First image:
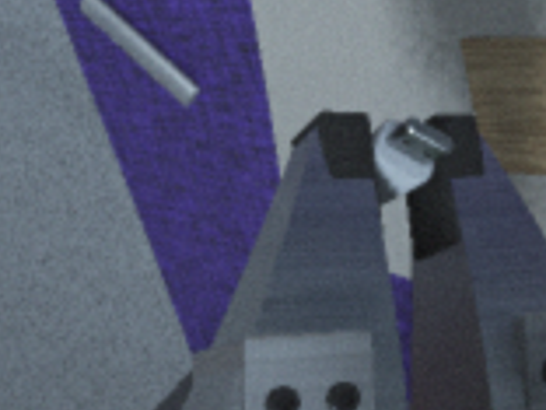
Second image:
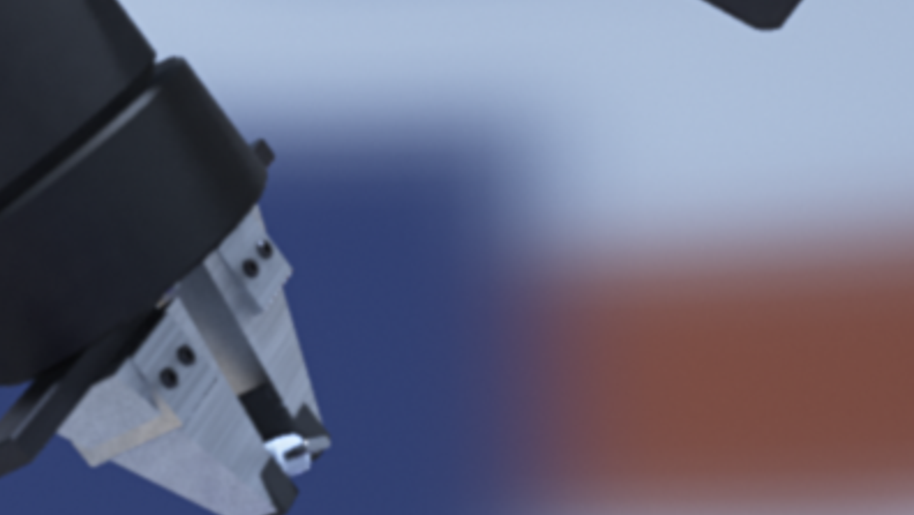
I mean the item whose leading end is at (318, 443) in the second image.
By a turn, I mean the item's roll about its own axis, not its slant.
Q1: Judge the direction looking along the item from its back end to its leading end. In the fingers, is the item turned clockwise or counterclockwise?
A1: counterclockwise
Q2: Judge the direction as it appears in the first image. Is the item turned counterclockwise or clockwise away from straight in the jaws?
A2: clockwise
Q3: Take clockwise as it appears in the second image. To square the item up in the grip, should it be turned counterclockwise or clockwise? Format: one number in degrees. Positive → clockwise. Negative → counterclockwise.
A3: -28
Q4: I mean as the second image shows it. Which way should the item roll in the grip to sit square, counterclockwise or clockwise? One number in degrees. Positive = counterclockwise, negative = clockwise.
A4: 28
